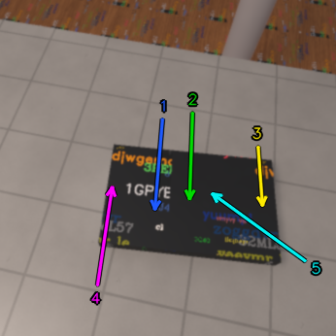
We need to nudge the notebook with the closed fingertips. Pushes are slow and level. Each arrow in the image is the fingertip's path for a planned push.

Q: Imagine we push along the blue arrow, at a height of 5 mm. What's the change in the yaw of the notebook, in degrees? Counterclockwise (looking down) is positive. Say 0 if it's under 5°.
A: 25
